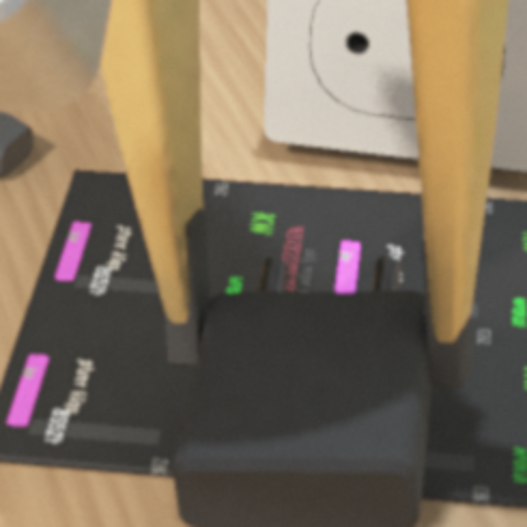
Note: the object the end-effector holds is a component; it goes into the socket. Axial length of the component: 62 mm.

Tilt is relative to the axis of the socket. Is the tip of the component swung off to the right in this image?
No.
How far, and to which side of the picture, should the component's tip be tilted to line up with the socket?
7° to the right
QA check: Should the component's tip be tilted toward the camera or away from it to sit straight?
The tip should be tilted 4° away from the camera.
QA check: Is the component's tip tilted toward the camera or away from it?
The tip is tilted 4° toward the camera.
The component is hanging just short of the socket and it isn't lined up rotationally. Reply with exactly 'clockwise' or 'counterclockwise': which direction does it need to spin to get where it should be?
clockwise
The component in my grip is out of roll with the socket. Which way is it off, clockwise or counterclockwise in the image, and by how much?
Counterclockwise, by 6°.
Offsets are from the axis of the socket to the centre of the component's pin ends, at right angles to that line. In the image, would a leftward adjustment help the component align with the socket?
Yes
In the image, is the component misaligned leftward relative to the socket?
No
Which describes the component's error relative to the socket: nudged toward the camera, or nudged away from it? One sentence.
It's nudged away from the camera.
